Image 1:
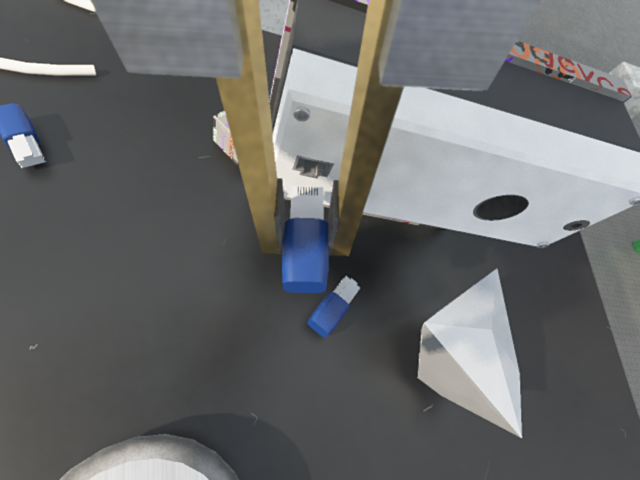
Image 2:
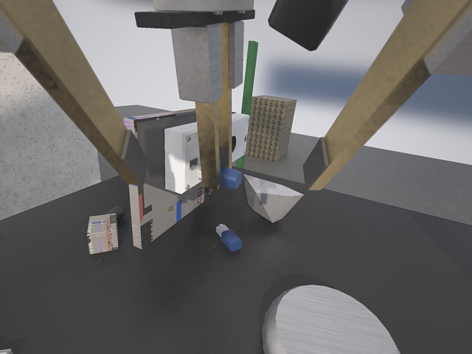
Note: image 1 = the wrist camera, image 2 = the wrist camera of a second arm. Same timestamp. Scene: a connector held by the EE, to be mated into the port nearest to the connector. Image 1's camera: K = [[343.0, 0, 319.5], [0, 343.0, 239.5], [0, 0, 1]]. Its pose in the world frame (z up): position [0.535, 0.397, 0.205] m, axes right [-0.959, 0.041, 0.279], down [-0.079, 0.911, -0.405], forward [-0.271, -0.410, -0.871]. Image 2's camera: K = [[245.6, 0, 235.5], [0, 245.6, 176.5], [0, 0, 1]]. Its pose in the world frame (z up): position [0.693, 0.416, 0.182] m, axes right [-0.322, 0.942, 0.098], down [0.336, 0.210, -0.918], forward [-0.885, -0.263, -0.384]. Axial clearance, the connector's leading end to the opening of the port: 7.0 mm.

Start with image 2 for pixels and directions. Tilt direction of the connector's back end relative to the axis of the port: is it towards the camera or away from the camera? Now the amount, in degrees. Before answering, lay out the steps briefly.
If it were straight, the connector would be seen about 61° from end-on
It's seen about 63° from end-on
Its back end leans 63 - 61 = 2° away from the camera, so its tip points towards the camera
=> Away, 2 degrees
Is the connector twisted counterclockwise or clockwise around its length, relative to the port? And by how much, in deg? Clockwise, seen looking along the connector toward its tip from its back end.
Counterclockwise, 13 degrees
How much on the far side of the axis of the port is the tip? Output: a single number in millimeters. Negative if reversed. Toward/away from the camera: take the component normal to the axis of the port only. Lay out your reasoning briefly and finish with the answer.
Image 2: tip at [200, 170], port at [193, 162]
Image 1: tip at [307, 190], port at [312, 166]
Let g be the gap along the axis, d the offset away from image 2's camera, and s the offset downward in image 2
s ≈ 5.3 mm
In image 2 it looks 7.2 mm out along the axis: 0.86 g + 0.51 d - 0.01 s = 7.2
In image 1 it looks -1.2 mm across the axis (right is positive): 0.8 d - 0.6 s = -1.2
Solving: g = 7.0 mm, d = 2.5 mm
=> +2.5
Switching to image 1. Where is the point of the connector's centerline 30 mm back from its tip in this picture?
[305, 265]
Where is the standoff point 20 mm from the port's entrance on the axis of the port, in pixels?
[309, 213]
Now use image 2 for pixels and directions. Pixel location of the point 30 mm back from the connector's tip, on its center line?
[230, 178]
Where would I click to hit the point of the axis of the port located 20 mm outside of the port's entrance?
[213, 168]
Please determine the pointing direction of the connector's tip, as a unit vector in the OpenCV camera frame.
[-0.92, -0.23, 0.31]
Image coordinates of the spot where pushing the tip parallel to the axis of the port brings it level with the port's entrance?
[193, 168]
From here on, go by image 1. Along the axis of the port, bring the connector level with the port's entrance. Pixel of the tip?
[308, 175]
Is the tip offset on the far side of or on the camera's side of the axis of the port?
Far side
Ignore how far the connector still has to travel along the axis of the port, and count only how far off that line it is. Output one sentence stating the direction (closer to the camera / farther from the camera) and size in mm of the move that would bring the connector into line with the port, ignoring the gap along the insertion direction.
Move it 5.7 mm closer to the camera.
